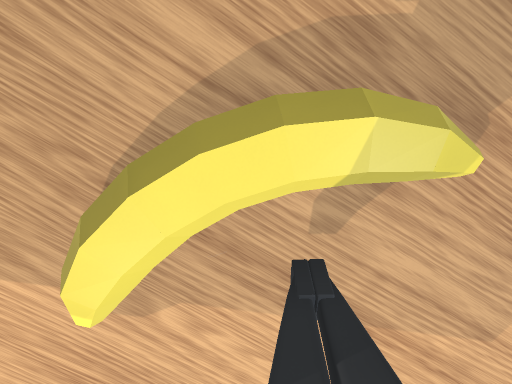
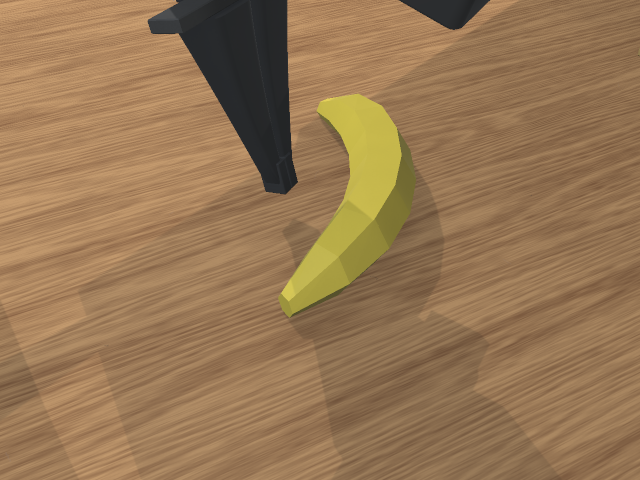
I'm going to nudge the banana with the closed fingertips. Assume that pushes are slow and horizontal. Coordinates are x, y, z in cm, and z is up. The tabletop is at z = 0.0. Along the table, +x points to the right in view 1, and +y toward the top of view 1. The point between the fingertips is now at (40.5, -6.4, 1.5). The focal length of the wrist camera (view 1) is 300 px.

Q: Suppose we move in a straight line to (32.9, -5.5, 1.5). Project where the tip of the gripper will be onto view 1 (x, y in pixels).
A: (110, 251)

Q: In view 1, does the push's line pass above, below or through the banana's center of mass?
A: Below it

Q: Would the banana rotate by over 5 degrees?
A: Yes
